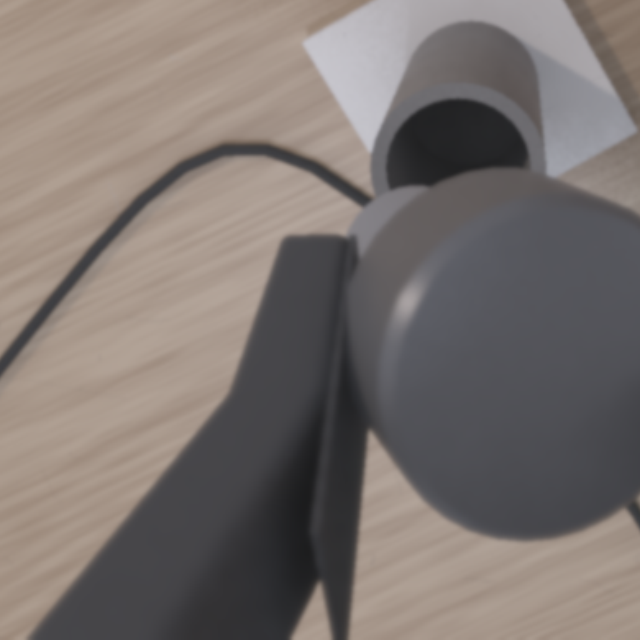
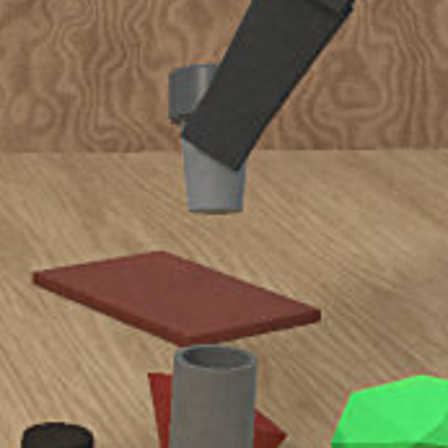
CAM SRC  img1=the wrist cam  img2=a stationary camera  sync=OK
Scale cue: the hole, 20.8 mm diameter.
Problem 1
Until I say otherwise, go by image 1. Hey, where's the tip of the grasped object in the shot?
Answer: (412, 259)
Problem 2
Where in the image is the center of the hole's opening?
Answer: (458, 168)
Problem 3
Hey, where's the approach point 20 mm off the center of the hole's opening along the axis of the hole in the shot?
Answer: (451, 210)
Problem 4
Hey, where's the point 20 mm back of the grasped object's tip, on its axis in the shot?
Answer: (470, 304)
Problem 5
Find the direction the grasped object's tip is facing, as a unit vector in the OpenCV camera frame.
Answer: [-0.36, -0.07, 0.93]
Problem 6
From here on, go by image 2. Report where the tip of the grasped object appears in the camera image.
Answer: (215, 211)
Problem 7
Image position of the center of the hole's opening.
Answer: (216, 357)
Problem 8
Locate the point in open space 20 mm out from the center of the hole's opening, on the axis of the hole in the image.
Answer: (220, 293)
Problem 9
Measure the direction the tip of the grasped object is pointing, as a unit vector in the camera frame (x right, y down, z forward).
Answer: [0.00, 0.99, -0.13]
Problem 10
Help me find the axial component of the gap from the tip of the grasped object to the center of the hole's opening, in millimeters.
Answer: 45.7
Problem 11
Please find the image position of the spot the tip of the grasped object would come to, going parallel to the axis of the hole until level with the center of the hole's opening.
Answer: (206, 359)
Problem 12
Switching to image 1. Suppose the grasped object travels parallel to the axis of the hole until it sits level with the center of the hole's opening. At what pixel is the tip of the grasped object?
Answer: (437, 152)
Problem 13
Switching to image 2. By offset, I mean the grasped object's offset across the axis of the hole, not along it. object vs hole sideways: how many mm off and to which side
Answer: 2.8 mm, left
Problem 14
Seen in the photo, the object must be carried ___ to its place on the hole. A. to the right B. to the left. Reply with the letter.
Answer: A
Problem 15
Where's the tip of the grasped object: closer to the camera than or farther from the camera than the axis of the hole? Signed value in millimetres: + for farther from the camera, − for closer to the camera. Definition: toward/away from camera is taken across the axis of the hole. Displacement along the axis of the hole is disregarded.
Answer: -2.6
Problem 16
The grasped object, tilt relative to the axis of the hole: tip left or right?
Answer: Right
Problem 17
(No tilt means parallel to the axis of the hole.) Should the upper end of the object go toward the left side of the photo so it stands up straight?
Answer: No
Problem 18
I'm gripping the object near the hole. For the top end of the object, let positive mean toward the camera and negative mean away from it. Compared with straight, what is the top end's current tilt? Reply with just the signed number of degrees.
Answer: -21
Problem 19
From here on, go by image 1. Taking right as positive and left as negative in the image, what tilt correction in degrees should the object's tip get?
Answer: 18°
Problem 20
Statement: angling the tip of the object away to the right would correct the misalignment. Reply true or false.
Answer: true
